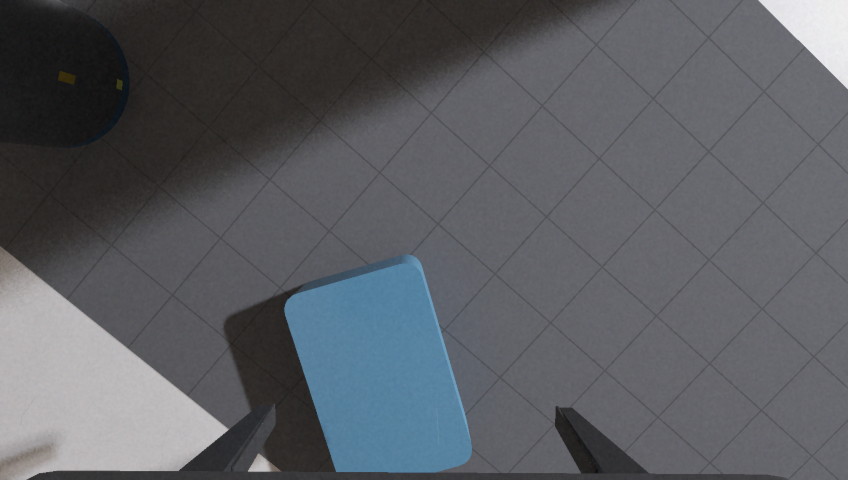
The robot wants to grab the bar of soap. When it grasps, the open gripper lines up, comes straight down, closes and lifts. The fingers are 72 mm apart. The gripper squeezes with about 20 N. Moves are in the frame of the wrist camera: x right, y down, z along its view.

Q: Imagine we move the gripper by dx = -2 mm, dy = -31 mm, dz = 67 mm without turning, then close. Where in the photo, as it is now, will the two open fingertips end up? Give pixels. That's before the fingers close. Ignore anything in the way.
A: (321, 276) and (506, 278)

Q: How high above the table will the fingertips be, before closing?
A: 9 mm

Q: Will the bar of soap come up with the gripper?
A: No

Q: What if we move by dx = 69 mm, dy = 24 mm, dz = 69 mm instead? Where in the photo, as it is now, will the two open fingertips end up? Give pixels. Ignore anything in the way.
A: (503, 416) and (686, 417)

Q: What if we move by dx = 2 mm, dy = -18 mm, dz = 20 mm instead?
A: (301, 330) and (544, 333)
